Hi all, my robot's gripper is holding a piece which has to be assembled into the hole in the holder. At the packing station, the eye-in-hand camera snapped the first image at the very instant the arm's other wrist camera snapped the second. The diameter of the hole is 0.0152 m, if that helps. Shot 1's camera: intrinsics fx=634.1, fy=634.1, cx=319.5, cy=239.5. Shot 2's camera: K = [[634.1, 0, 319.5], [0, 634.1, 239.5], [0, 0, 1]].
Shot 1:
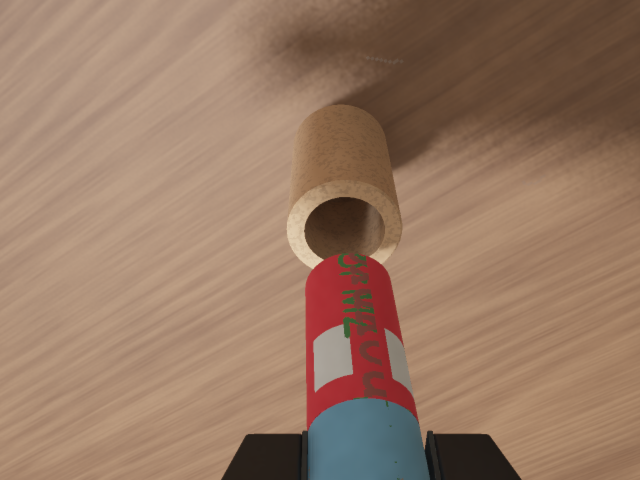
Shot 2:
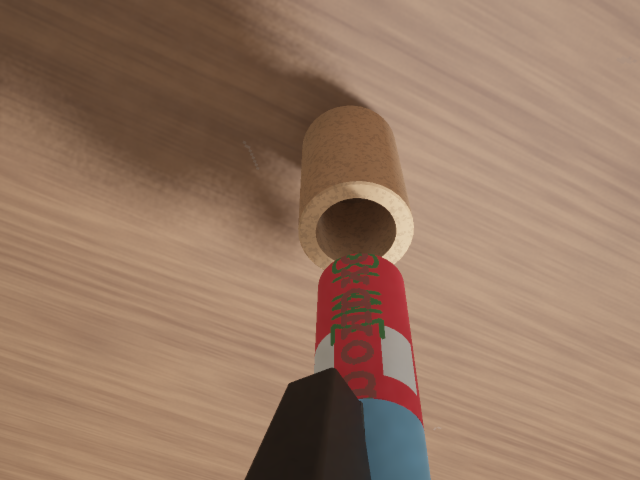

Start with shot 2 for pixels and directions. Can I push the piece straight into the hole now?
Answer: Yes. It's lined up and straight, so slide it straight in.
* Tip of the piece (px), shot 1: (348, 287)
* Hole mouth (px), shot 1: (344, 231)
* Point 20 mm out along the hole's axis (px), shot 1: (348, 300)
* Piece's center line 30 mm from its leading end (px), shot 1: (363, 432)
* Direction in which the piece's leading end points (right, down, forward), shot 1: [-0.03, -0.55, 0.83]
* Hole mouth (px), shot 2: (356, 232)
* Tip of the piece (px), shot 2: (361, 287)
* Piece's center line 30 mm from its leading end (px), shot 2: (367, 432)
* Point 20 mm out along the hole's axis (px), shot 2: (361, 301)
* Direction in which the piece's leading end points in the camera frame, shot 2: [0.03, -0.55, 0.83]
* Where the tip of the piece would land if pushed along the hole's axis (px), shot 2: (356, 232)
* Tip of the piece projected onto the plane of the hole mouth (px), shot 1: (344, 232)
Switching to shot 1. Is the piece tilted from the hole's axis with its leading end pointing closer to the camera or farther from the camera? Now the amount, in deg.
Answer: Farther, 1 degree
